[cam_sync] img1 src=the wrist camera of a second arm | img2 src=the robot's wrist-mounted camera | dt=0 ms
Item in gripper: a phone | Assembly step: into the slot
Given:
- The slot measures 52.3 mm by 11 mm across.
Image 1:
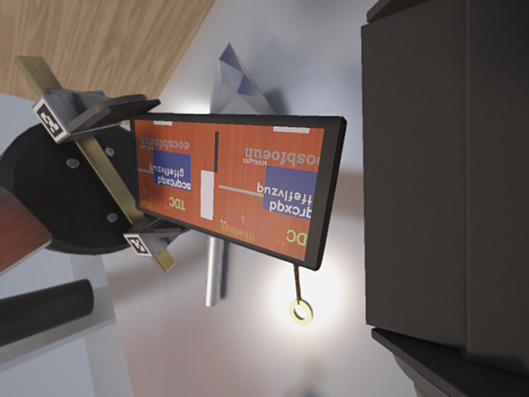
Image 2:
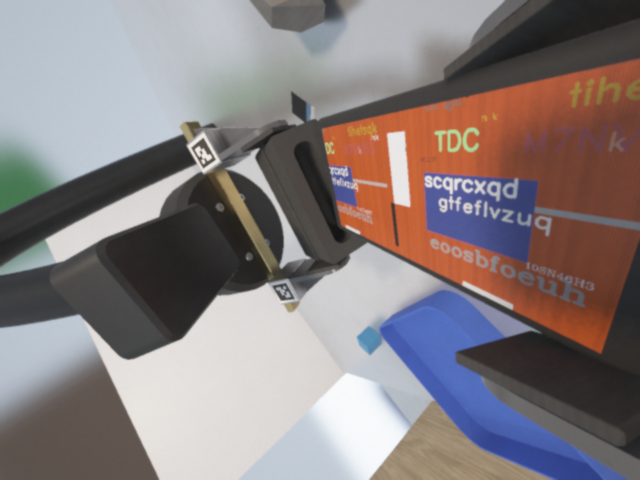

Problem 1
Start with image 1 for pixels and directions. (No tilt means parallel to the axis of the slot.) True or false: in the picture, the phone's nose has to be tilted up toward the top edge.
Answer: True

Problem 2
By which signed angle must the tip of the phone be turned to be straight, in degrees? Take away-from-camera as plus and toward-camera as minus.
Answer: -3°

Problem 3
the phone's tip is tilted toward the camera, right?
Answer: no

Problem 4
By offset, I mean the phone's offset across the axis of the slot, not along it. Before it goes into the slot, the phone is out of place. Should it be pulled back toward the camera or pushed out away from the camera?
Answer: Pulled back

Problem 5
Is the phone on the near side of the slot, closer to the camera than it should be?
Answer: No

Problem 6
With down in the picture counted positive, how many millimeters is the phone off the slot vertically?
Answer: 5.7 mm
